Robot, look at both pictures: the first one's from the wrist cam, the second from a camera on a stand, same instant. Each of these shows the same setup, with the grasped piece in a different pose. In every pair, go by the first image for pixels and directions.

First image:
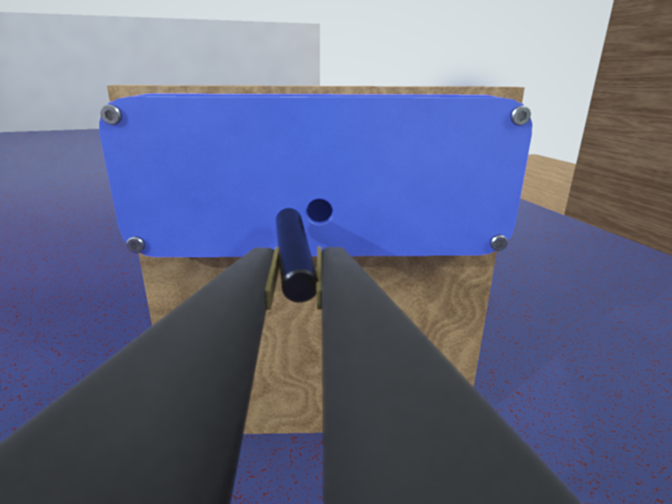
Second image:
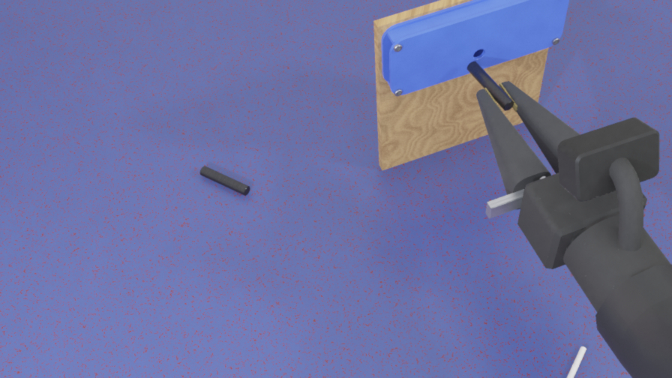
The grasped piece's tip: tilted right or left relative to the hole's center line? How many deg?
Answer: Left, 7°
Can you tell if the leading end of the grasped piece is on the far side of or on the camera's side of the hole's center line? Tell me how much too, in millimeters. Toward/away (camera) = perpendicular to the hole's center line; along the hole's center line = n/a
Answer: Far side, 1.4 mm
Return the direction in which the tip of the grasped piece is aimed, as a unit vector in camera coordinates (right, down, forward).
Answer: [-0.15, -0.39, 0.91]

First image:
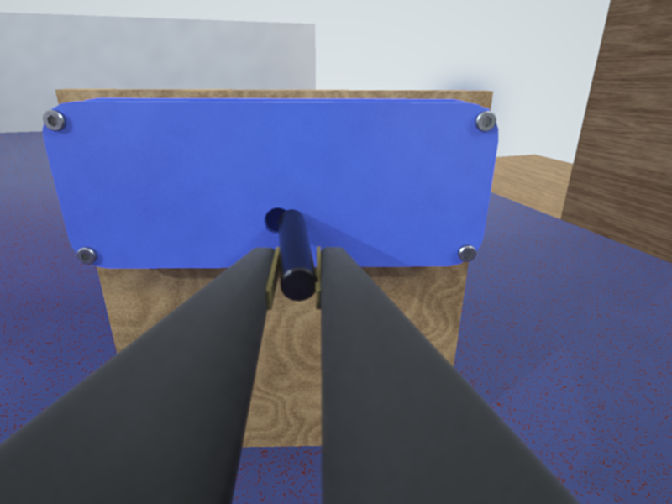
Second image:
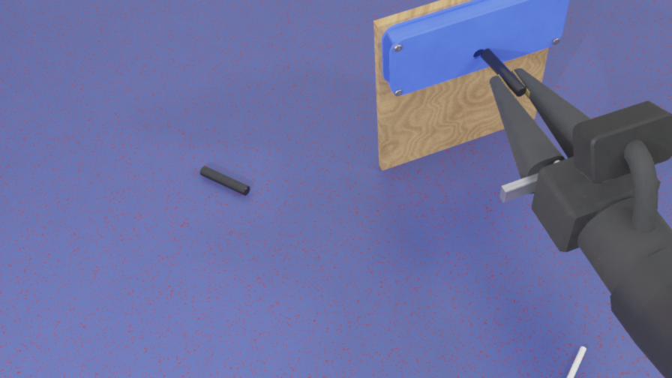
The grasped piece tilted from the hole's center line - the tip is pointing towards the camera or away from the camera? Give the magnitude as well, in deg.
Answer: Away, 2°
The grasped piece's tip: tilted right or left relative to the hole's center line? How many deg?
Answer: Left, 5°
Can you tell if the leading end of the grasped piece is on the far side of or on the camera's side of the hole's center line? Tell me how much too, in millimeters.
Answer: Camera's side, 1.4 mm
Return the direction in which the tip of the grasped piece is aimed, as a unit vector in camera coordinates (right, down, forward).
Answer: [-0.12, -0.38, 0.92]
